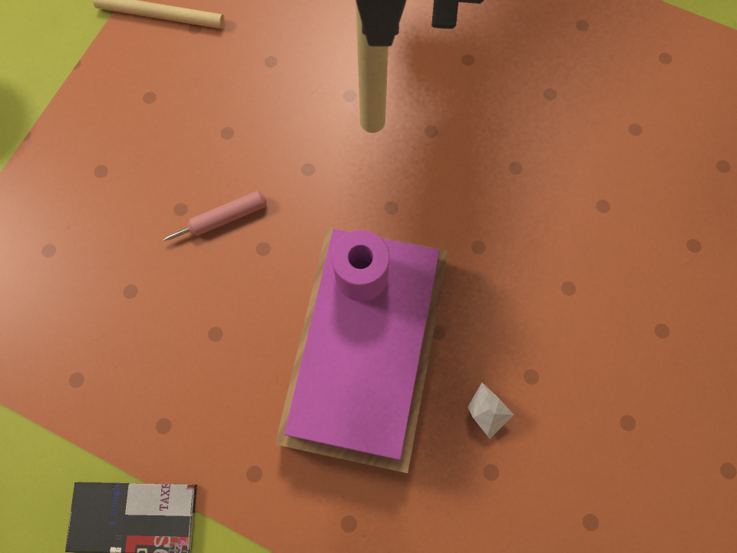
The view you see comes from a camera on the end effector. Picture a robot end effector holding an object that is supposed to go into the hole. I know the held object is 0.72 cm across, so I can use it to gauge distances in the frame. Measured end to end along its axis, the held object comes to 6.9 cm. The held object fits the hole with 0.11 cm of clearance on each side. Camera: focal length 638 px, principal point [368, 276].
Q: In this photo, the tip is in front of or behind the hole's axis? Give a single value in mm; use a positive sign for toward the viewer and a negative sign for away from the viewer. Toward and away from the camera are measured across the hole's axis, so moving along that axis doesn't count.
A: -18.3
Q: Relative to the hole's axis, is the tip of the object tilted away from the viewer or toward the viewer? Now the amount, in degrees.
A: 0 degrees
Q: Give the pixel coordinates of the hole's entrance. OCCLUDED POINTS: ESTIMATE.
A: [360, 256]
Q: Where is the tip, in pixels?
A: [372, 121]
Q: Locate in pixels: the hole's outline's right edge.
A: [372, 256]
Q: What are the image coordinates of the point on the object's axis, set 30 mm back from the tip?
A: [372, 57]
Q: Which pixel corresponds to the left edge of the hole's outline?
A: [348, 257]
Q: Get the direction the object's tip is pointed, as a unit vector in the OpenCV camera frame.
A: [0.00, 0.27, 0.96]
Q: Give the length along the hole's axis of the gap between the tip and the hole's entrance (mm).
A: 69.2 mm
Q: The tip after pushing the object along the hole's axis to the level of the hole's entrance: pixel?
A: [372, 211]
